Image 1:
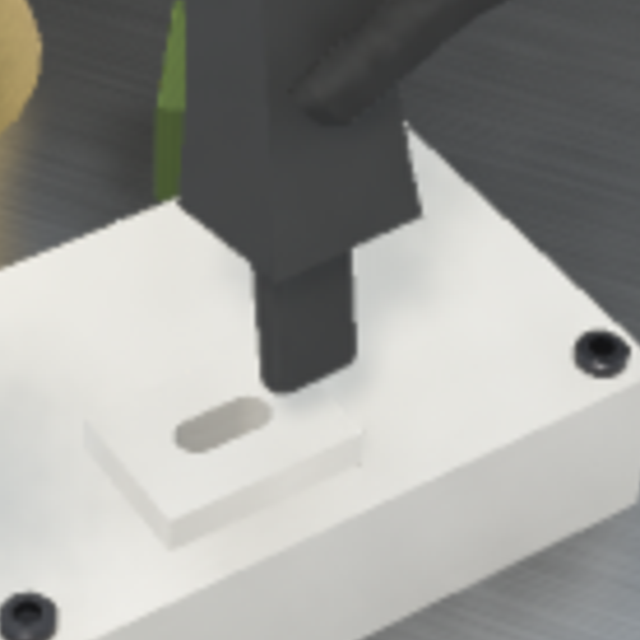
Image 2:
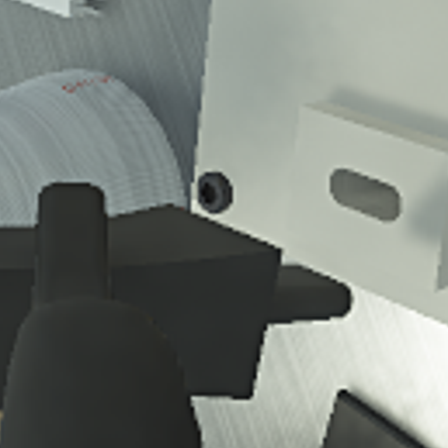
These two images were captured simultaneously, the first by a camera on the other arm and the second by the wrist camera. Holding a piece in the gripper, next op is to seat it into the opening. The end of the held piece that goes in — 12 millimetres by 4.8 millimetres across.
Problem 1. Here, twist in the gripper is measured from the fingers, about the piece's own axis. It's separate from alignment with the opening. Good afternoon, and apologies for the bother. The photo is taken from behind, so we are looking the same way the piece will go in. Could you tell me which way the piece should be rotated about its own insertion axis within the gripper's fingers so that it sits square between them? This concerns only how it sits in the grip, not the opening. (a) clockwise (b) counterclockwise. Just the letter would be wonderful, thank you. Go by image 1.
a

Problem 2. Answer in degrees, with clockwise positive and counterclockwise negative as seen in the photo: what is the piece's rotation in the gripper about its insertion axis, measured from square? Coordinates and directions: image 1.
-9°

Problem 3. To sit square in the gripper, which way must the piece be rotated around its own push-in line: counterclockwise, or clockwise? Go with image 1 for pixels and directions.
It must be rotated clockwise, by 9 degrees.

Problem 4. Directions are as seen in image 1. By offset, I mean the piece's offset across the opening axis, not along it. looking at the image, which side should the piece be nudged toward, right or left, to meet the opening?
left

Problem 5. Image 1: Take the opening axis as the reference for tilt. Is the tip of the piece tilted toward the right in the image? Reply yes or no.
yes

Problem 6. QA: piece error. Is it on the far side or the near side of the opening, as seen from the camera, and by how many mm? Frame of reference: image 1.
Near side, 4.8 mm

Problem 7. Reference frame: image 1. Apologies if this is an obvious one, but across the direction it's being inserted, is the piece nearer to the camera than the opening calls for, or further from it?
nearer

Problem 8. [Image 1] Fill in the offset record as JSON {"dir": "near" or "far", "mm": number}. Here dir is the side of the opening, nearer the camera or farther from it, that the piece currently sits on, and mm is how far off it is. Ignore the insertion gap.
{"dir": "near", "mm": 4.8}

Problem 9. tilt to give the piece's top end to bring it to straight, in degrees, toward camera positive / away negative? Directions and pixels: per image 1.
+7°

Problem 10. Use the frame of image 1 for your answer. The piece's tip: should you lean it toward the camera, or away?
away
